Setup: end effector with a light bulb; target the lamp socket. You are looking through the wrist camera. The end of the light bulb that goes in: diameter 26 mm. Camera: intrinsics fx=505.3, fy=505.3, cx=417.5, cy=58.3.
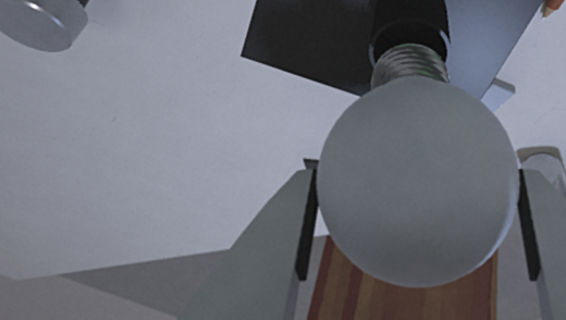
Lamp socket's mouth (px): (410, 53)
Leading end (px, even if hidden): (410, 76)
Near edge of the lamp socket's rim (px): (410, 21)
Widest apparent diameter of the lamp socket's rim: 74 px
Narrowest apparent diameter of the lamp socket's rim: 62 px
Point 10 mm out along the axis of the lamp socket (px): (409, 69)
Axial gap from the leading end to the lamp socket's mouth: 12 mm
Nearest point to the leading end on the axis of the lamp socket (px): (409, 73)
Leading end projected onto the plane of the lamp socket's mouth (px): (410, 57)

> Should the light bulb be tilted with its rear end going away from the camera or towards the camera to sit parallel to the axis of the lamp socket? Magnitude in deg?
Away, 10°

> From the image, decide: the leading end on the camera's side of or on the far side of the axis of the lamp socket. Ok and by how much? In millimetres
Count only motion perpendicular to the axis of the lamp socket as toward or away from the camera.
Far side, 1 mm

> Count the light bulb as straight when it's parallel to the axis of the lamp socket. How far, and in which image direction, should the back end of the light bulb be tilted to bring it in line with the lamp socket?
3° to the left

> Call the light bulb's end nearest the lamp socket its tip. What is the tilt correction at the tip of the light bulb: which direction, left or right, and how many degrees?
Right, 3°
